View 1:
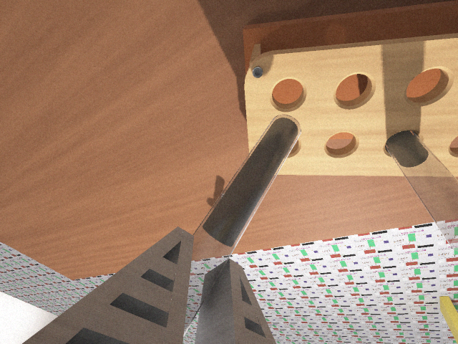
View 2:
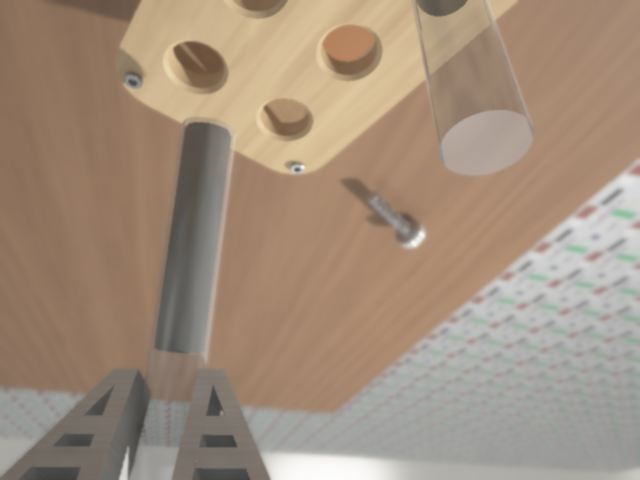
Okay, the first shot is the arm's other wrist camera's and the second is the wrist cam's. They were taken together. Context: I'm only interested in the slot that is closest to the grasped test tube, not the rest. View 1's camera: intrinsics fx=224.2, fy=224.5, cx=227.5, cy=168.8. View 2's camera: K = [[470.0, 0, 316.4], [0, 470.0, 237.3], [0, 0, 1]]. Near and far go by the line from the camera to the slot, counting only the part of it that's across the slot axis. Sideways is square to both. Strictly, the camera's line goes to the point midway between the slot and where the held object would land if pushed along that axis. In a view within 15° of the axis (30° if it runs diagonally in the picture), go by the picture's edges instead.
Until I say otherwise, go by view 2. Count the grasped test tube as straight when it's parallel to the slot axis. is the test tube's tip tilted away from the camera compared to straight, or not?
no
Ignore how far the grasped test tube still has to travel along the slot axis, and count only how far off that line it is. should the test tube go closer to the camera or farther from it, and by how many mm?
closer to the camera, 2.3 mm
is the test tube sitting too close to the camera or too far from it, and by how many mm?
too far from the camera, 2.3 mm
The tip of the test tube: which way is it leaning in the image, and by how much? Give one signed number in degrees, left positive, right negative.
4°
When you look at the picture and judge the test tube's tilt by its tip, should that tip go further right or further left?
The tip should go further right.
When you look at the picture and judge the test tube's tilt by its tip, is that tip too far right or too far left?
The tip is too far left.
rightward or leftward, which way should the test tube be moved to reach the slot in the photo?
leftward
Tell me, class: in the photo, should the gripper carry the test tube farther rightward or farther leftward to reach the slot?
It should carry it farther leftward.
